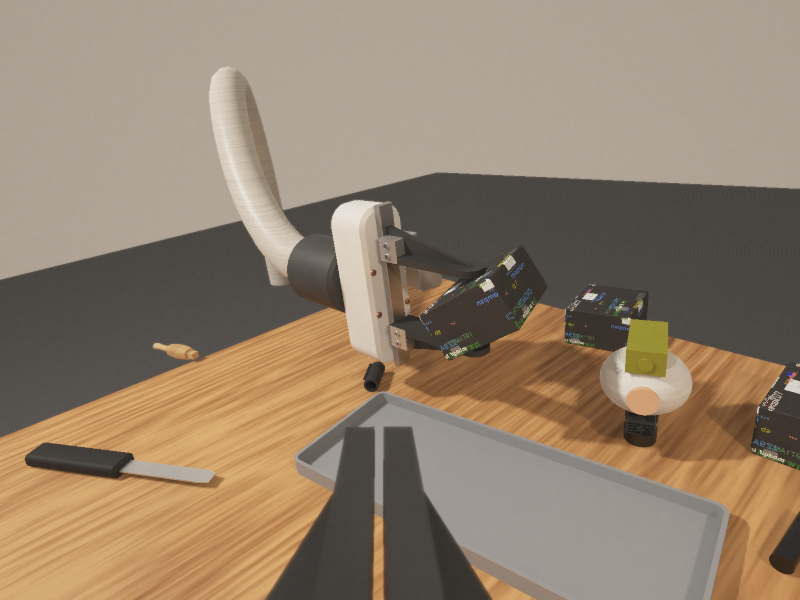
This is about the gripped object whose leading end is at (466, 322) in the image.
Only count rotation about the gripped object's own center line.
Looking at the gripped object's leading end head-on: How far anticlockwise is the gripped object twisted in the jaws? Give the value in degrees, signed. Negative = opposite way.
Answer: 31.4

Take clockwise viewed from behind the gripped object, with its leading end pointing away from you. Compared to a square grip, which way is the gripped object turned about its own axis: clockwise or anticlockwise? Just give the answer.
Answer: Clockwise
